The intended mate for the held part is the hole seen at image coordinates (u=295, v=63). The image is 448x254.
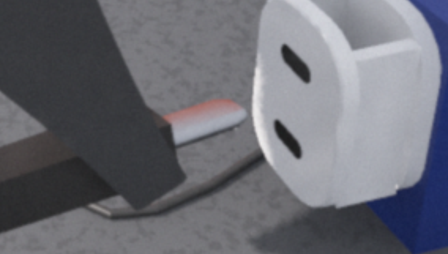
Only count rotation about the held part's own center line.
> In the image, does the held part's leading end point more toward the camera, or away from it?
Away

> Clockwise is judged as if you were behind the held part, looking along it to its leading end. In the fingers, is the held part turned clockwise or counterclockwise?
Counterclockwise
